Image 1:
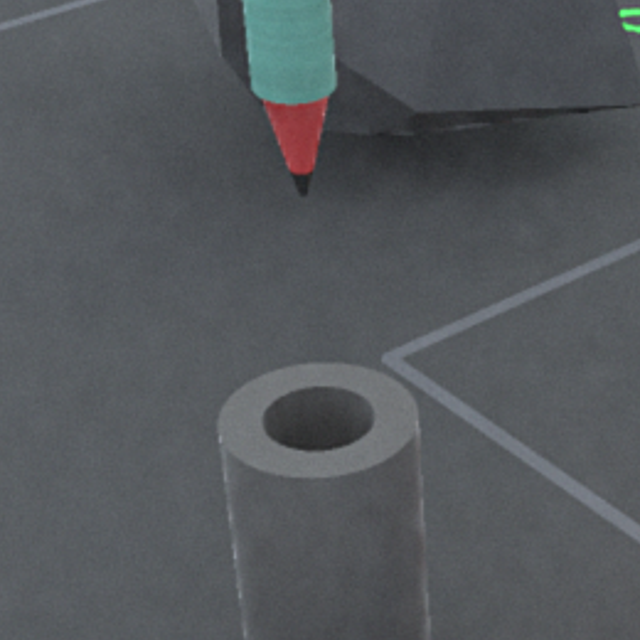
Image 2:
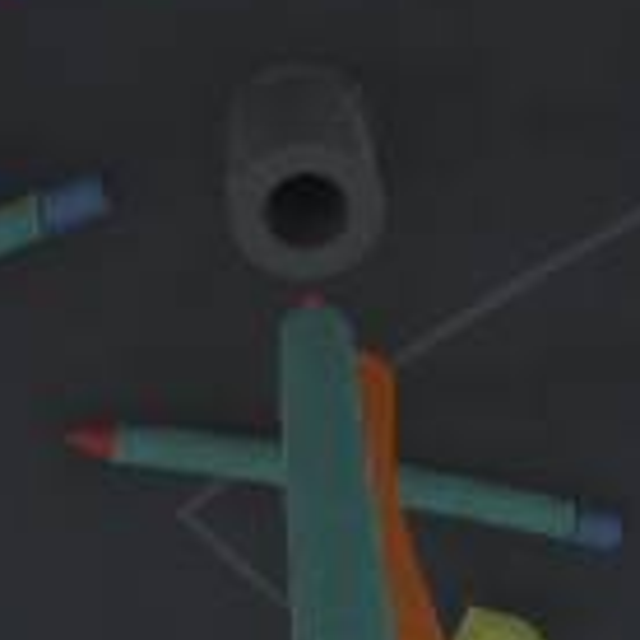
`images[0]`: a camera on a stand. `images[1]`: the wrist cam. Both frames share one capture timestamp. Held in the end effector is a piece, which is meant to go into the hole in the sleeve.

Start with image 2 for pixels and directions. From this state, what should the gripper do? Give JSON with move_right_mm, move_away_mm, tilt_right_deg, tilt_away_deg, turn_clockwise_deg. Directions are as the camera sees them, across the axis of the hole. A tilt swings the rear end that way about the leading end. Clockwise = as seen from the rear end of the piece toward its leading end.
{"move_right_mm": 0.7, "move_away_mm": -0.5, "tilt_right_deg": 0, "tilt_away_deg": 0, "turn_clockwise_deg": 0}
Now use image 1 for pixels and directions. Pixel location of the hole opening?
[318, 418]
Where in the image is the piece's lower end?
[303, 194]
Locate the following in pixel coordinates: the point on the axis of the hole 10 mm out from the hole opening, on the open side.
[312, 344]
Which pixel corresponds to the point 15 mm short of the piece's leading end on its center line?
[292, 61]
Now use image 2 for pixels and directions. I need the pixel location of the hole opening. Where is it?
[306, 212]
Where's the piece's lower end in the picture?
[309, 293]
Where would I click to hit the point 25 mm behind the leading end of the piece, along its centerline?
[318, 384]
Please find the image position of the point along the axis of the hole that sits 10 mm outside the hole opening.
[309, 236]
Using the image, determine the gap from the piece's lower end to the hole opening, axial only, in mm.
29.1
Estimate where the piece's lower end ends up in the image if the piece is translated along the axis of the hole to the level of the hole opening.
[302, 215]
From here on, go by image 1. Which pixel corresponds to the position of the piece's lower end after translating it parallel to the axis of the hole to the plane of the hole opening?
[323, 421]
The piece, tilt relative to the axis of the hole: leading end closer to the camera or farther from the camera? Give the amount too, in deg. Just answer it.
0°
